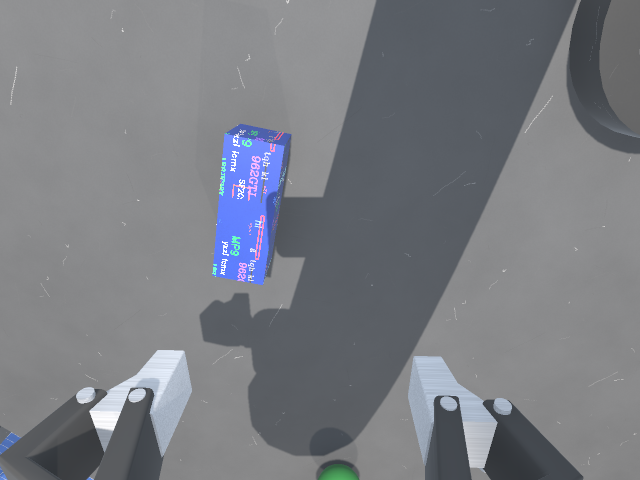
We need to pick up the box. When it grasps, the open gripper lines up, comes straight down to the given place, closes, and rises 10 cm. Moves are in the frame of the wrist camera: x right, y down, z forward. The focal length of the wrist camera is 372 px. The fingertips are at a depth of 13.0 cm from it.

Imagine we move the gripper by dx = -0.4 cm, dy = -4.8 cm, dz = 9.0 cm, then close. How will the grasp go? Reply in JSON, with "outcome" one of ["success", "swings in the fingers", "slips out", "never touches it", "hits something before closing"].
{"outcome": "hits something before closing"}

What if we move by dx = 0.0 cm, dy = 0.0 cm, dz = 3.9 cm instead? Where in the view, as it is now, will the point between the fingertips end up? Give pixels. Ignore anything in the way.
(303, 343)

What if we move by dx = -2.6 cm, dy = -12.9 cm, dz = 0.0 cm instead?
(225, 6)
